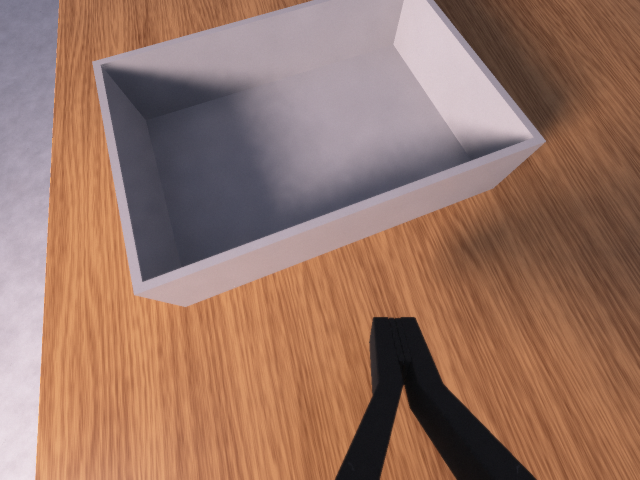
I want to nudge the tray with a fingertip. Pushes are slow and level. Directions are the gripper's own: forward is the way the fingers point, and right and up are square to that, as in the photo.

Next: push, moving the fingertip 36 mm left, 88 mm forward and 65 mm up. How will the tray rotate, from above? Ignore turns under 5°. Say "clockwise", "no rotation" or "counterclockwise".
no rotation

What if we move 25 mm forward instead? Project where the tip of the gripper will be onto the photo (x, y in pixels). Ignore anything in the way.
(381, 287)

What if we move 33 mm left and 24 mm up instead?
(309, 286)
